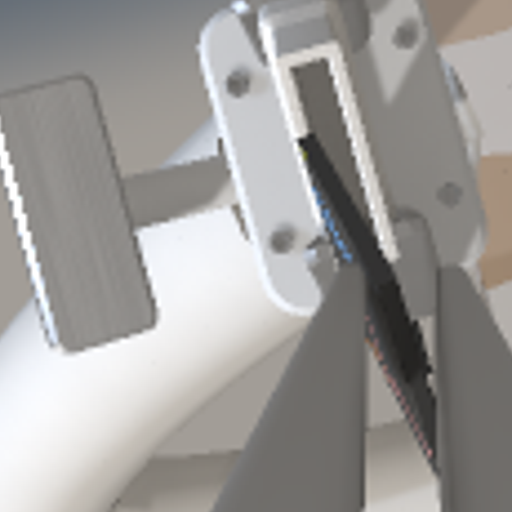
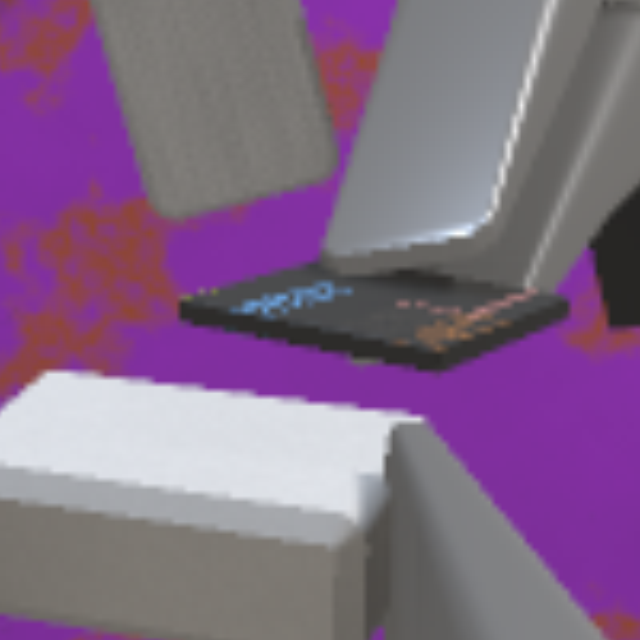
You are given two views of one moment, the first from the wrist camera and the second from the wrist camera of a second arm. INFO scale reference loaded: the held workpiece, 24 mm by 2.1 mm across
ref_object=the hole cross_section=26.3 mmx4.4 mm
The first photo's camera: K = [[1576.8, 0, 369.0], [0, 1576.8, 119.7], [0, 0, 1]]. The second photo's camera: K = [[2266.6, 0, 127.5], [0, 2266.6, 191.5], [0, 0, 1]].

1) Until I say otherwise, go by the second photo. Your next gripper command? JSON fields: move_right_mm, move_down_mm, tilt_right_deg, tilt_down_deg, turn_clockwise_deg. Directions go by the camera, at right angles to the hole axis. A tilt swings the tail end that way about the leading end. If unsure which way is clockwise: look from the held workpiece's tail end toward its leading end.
{"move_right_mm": -0.1, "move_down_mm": 2.2, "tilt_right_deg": -10, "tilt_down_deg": -8, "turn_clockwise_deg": 2}
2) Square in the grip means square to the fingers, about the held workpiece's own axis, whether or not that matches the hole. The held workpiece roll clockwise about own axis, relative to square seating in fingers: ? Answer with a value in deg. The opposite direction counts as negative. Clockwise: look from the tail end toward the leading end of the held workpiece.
-15
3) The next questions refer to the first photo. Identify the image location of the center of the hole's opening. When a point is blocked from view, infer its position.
[338, 160]
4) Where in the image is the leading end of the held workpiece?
[333, 224]
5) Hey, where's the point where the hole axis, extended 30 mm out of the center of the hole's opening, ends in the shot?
[360, 252]
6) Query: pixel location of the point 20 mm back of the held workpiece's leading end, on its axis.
[382, 316]
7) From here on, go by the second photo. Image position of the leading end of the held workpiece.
[304, 335]
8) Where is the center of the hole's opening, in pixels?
[228, 442]
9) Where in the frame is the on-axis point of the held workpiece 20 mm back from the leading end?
[399, 303]
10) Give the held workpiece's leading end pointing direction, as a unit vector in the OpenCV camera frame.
[-0.50, 0.09, -0.86]
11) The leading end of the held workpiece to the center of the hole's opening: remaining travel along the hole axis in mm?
20 mm
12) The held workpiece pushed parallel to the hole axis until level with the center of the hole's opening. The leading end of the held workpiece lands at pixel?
[230, 415]
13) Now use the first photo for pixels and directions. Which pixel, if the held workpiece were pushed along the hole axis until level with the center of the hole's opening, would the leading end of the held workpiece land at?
[321, 166]
